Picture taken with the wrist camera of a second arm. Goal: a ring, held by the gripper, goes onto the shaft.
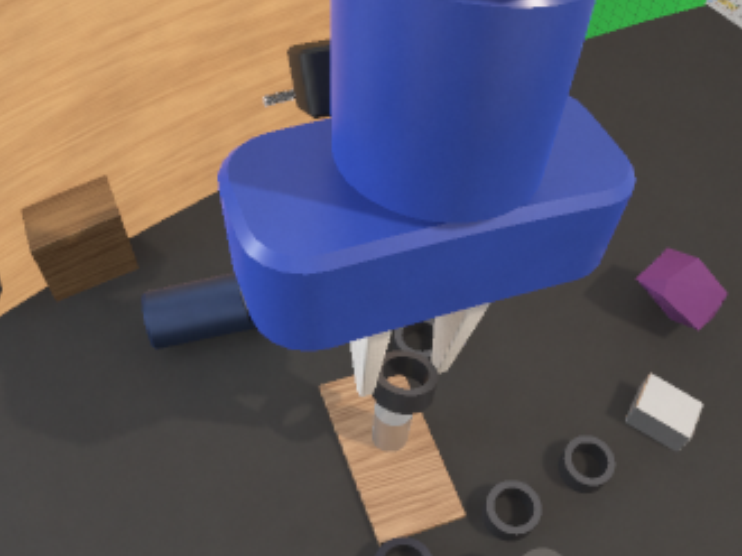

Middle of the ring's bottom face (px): x=402, y=391
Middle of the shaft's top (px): x=394, y=408
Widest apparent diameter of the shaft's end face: 39 px
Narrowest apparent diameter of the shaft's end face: 34 px
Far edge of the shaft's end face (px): x=396, y=391
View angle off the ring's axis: 46°
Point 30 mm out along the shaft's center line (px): x=399, y=373
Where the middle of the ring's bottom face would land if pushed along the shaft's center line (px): x=397, y=419

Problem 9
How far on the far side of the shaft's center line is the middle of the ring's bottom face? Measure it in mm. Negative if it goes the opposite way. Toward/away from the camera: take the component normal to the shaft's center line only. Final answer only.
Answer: -5.1

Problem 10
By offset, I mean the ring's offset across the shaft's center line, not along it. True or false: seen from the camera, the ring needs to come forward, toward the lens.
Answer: False

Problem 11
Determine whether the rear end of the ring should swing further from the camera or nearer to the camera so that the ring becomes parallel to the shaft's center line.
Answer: Nearer
